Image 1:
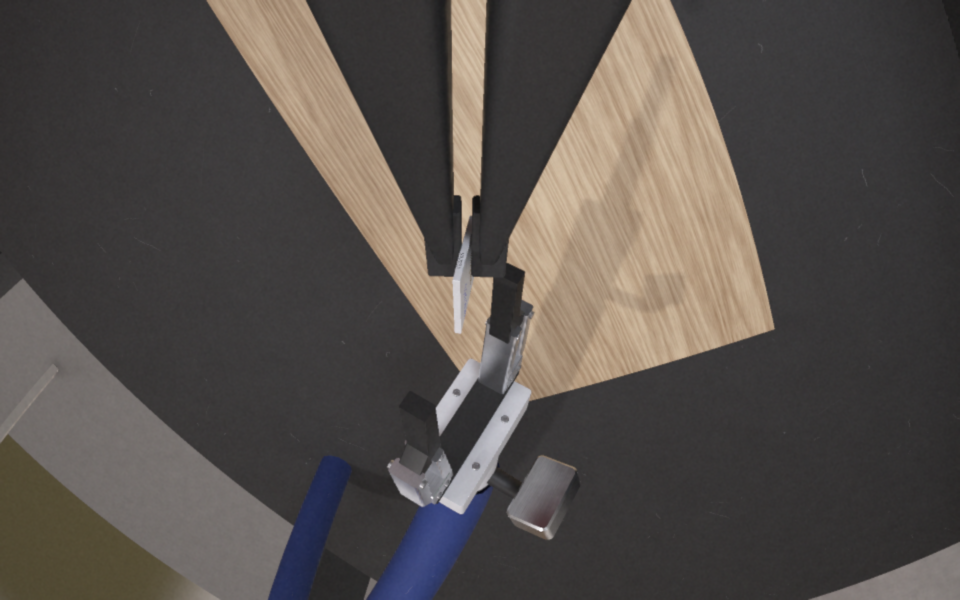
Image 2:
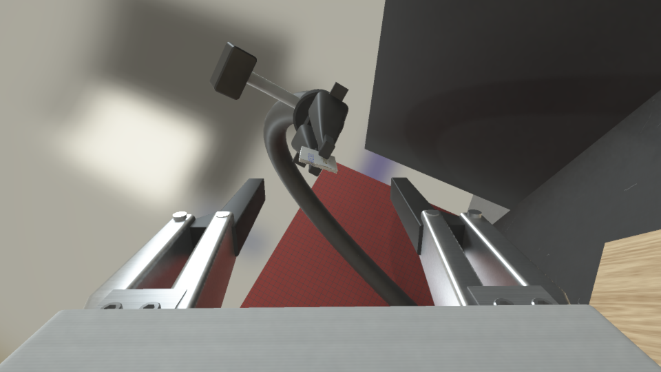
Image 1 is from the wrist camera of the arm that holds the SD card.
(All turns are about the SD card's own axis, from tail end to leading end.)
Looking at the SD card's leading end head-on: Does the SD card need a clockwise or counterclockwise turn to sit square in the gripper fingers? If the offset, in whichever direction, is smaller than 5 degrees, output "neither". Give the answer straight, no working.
clockwise
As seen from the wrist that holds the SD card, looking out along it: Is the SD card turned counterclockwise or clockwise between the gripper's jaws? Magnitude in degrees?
clockwise, 10.5 degrees
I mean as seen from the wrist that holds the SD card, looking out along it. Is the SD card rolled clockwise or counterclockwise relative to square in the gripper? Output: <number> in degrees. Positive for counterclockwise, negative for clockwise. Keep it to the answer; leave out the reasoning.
-10.5
